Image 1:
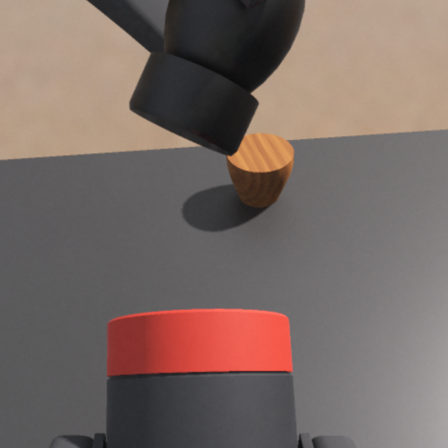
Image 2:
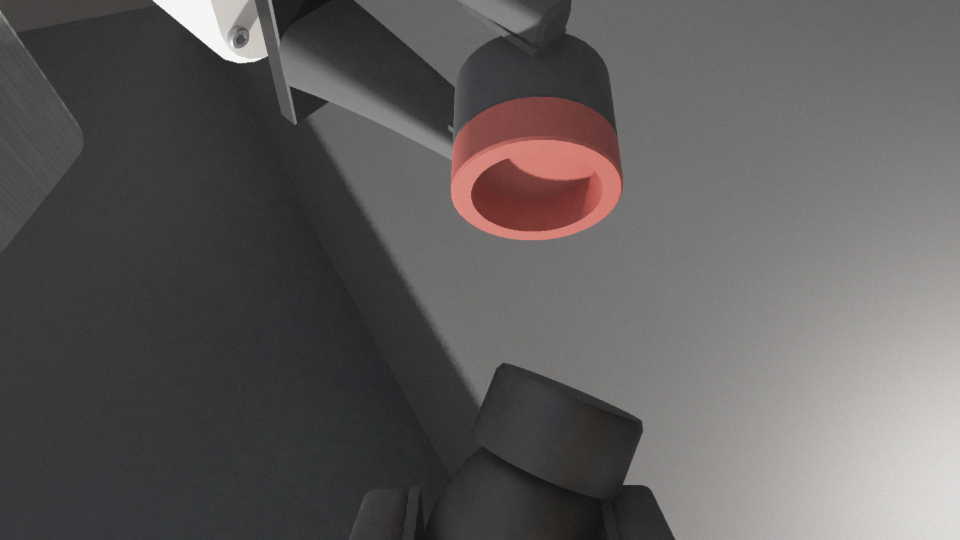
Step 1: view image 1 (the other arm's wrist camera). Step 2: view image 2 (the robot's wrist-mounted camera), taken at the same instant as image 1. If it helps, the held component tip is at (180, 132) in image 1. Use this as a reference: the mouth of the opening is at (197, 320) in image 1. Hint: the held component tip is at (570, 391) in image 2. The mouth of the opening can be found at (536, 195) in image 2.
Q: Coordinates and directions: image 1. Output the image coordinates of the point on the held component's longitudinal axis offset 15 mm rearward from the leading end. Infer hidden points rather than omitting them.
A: (216, 54)
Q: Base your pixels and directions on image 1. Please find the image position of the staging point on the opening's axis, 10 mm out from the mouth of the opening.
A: (195, 259)
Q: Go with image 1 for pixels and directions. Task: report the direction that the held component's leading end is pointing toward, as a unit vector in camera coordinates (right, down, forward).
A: [-0.41, 0.91, 0.08]
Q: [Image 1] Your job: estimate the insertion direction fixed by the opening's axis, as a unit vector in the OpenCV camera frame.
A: [0.02, 0.96, -0.27]
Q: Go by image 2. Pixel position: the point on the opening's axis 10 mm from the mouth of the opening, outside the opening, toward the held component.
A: (538, 247)
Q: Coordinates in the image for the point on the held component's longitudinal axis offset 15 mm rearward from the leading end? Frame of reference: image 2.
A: (530, 495)
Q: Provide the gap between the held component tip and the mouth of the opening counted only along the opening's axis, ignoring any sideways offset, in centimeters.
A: 3.38
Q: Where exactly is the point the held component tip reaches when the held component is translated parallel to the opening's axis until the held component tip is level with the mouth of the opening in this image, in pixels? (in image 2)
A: (557, 190)
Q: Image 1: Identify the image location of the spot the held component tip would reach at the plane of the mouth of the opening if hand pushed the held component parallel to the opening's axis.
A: (185, 323)
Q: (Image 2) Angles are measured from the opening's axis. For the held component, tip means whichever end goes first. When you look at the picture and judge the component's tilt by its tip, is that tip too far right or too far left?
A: The tip is too far right.
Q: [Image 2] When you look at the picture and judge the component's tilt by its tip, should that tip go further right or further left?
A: The tip should go further left.
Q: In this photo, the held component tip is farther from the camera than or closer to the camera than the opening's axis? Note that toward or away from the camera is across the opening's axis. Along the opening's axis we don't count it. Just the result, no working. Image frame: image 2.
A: closer
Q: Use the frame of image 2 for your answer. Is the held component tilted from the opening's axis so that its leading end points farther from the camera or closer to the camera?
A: closer
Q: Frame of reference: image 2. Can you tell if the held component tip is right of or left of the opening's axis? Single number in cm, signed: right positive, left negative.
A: 0.35
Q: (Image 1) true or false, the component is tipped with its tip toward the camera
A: false
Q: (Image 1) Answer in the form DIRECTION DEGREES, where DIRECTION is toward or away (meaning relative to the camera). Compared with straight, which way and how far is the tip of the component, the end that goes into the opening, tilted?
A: away 20
